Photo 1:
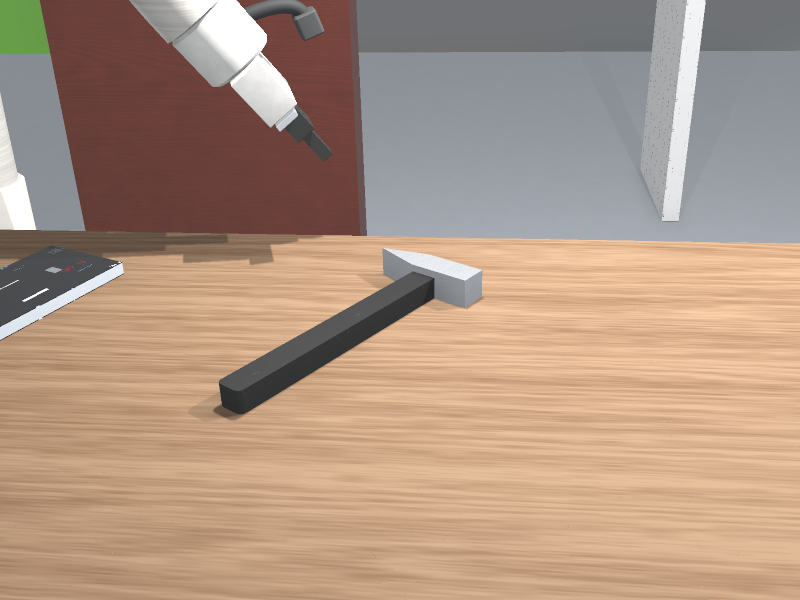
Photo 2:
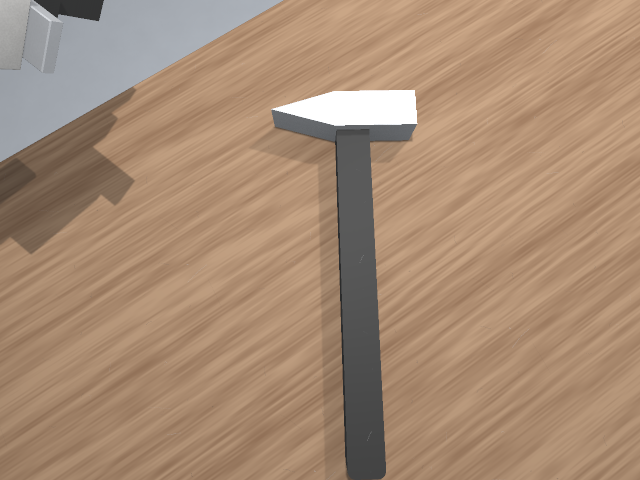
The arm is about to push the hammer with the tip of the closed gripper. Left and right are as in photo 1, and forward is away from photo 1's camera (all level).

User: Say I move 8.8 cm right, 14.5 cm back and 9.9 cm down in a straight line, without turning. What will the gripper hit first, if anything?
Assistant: The hammer
